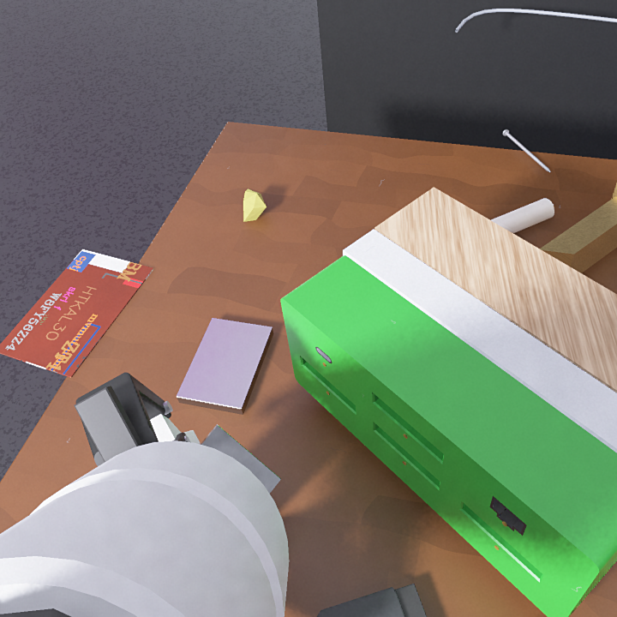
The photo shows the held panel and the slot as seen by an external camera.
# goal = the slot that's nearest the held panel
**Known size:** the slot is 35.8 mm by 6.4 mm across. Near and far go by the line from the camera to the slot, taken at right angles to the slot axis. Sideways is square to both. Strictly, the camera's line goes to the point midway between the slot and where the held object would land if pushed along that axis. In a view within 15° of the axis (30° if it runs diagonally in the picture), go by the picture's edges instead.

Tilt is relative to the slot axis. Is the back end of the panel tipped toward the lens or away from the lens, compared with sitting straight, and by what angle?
Away from the lens, 10°
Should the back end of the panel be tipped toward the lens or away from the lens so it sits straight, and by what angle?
Toward the lens, 10°
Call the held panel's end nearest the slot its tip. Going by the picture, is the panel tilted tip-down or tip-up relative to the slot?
tip-up
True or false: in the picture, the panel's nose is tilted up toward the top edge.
True
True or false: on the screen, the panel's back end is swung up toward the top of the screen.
False
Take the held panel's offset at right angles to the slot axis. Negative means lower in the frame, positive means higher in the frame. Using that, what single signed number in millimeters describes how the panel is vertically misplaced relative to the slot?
-1.9 mm
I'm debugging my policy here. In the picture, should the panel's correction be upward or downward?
Upward
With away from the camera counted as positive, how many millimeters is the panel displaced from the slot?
3.8 mm
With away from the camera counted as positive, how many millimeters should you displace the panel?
-3.8 mm
